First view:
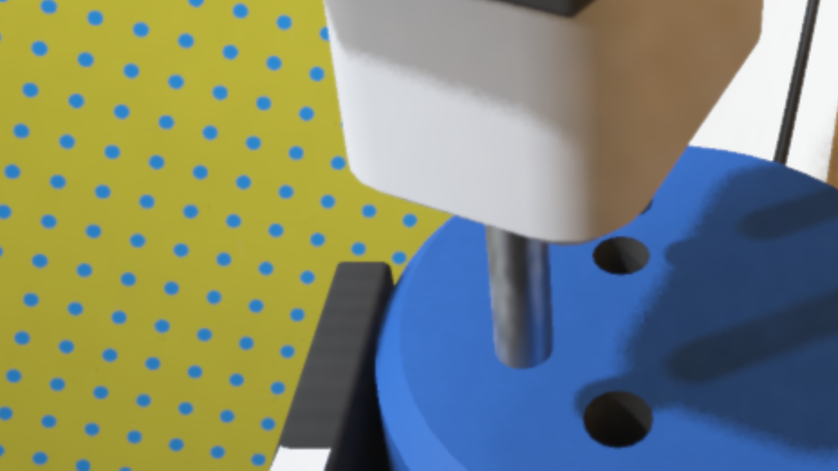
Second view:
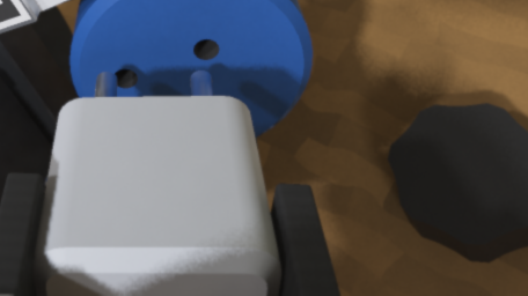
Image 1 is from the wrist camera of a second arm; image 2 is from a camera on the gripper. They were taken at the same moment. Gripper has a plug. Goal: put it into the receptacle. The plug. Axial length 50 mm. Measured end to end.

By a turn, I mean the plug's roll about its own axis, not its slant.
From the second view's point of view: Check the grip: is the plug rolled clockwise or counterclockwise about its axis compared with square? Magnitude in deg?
Counterclockwise, 3°
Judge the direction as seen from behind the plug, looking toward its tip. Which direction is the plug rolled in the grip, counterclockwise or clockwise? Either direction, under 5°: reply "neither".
neither
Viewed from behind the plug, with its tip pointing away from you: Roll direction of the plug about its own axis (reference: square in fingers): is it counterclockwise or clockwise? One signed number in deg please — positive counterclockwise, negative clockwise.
3
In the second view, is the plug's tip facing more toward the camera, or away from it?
Away
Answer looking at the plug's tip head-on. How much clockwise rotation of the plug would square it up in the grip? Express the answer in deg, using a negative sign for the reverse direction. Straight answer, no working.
-3
